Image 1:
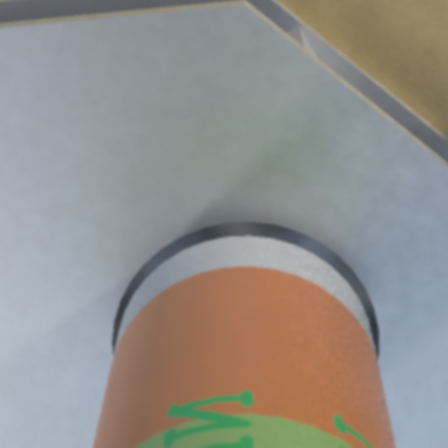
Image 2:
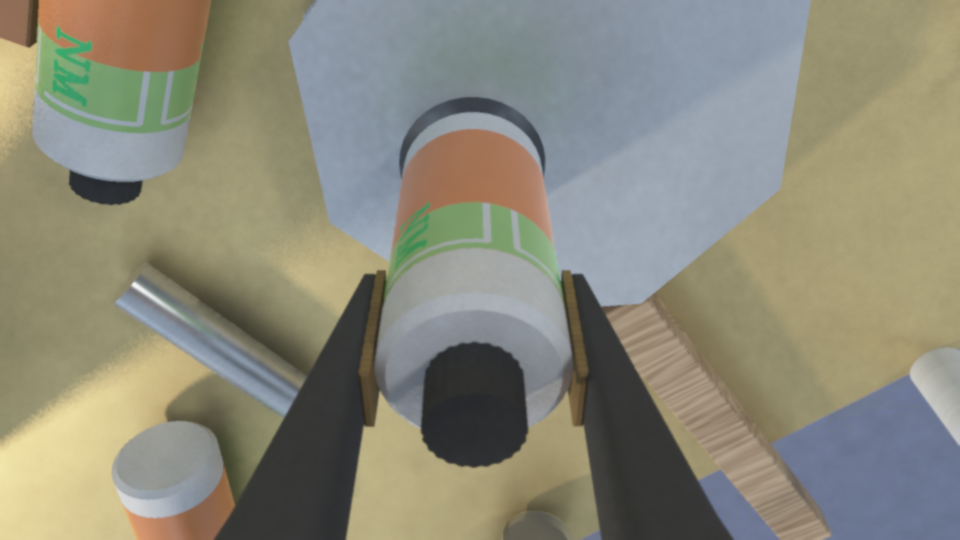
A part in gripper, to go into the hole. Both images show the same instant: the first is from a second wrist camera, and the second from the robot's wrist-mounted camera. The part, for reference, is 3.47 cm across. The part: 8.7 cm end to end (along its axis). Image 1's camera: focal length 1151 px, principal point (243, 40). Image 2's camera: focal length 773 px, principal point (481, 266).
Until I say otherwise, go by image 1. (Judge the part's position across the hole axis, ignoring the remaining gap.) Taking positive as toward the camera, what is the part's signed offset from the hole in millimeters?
+1 mm
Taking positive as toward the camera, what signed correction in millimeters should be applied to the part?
-1 mm
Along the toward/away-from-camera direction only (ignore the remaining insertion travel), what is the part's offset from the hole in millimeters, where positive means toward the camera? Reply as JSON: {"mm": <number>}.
{"mm": 1}
